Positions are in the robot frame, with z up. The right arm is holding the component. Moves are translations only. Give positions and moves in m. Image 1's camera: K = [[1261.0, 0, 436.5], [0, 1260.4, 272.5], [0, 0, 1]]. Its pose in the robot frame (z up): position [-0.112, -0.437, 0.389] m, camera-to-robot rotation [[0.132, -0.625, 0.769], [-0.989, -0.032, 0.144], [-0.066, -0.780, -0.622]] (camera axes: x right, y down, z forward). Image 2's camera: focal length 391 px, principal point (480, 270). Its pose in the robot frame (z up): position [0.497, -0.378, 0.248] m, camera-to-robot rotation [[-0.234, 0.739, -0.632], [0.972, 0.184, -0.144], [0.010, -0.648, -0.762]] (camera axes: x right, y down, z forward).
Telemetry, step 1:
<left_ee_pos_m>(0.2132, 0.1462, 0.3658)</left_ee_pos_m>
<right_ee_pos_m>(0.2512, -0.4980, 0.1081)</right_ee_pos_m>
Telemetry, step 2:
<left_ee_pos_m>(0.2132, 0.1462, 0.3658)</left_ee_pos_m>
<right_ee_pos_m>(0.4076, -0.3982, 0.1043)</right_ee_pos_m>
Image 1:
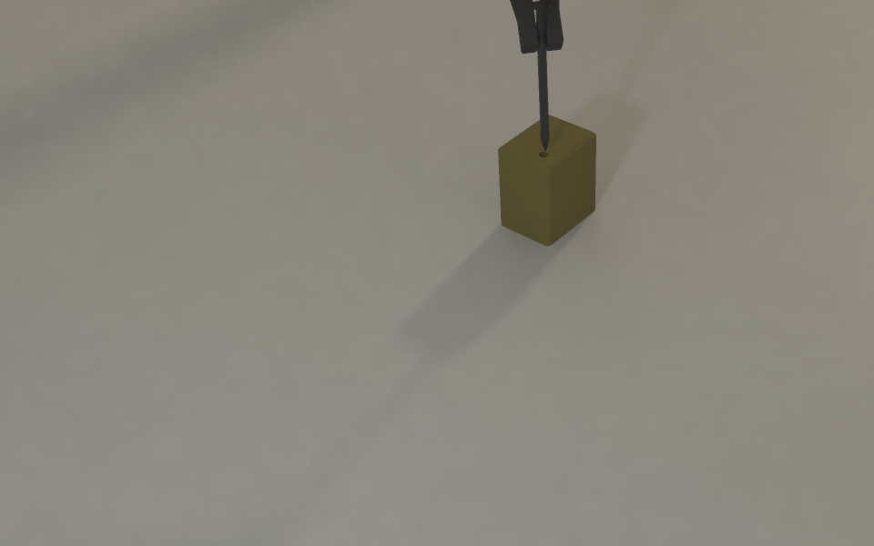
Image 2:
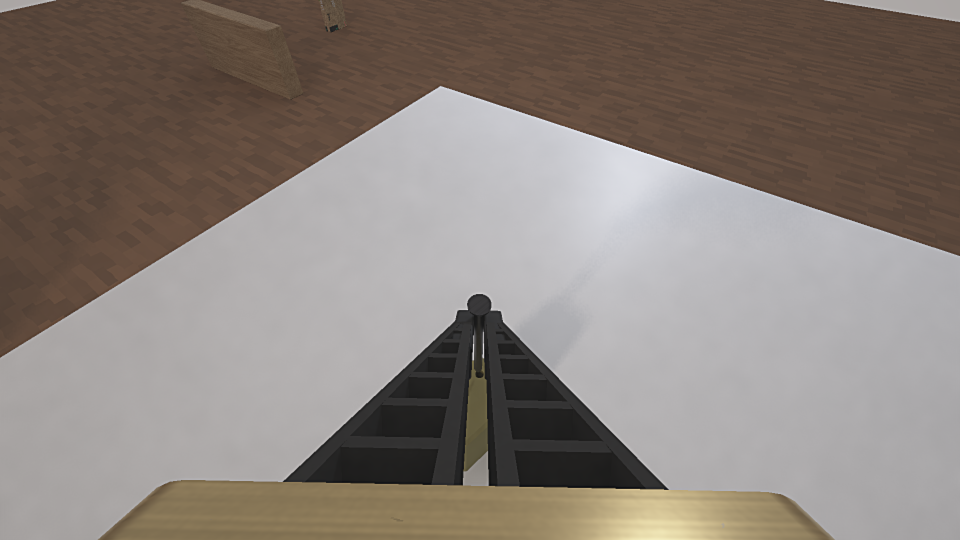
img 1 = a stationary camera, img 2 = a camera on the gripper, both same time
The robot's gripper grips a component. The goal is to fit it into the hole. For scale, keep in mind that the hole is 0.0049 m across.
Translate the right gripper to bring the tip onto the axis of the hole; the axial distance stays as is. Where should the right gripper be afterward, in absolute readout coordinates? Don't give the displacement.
(0.4076, -0.3973, 0.1043)

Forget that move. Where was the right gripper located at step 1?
(0.2512, -0.4980, 0.1081)
